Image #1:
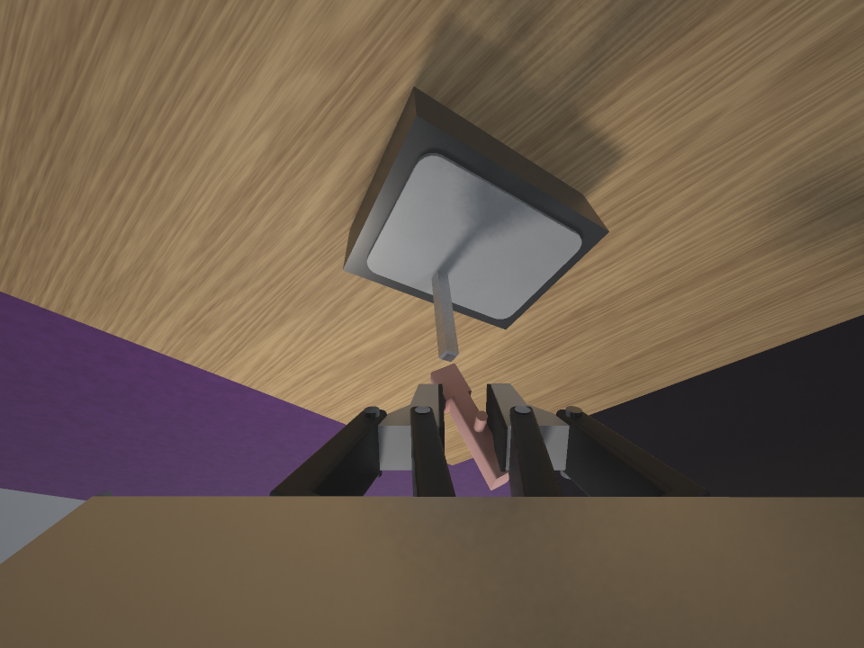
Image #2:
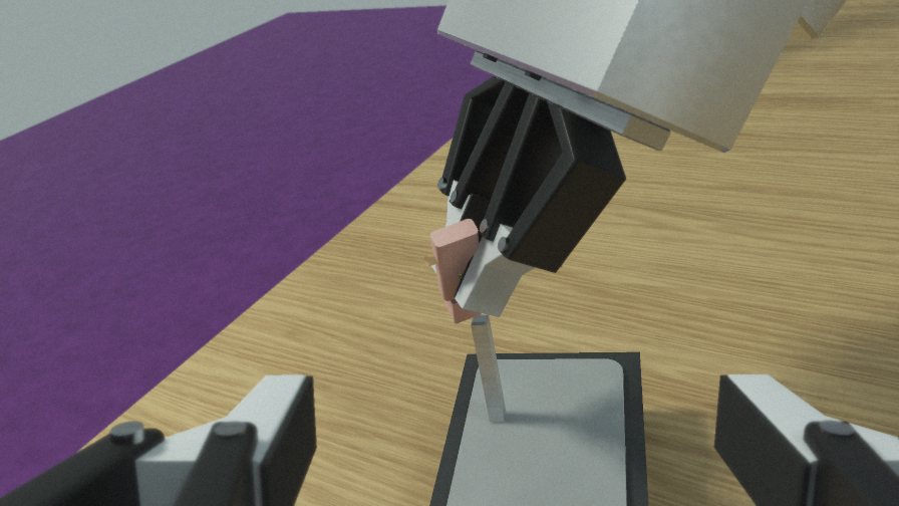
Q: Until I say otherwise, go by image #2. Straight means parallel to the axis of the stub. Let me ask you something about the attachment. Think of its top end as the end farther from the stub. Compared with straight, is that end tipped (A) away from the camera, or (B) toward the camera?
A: B

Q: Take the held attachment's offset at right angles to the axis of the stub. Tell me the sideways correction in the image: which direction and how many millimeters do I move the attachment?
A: Right, 5.2 mm

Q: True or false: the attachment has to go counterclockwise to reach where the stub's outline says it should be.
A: False.

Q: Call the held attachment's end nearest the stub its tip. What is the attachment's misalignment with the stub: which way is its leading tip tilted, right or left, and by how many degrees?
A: Left, 3 degrees

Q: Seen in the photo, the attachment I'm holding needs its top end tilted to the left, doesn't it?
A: Yes

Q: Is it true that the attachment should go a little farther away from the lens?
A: No
